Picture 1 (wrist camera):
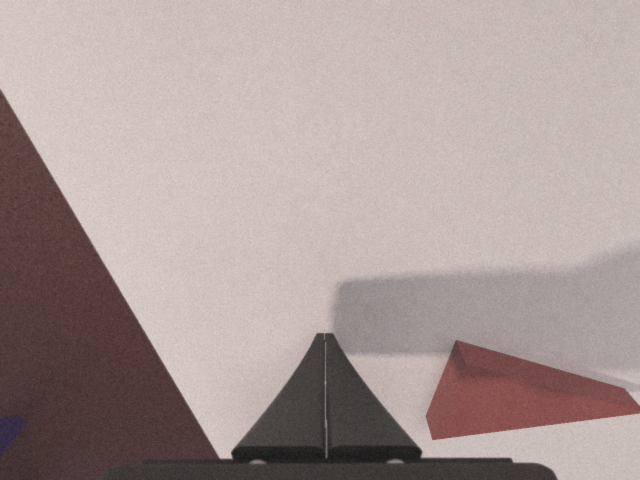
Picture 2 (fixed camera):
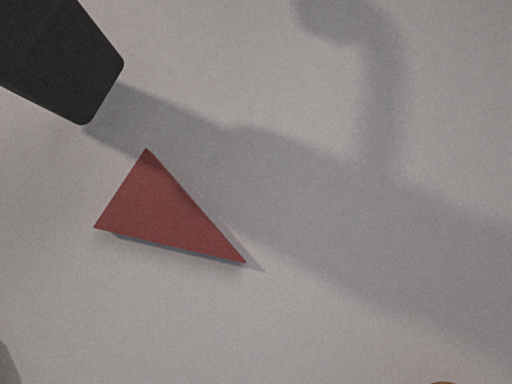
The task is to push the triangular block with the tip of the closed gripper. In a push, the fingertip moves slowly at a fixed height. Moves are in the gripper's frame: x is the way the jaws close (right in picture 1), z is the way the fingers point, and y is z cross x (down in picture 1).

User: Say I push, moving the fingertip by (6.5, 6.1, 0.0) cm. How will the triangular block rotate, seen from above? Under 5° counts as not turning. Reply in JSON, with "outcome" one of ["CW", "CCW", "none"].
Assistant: {"outcome": "CCW"}

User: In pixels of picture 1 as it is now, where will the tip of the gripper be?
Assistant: (452, 418)

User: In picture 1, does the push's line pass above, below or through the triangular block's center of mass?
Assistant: Below it
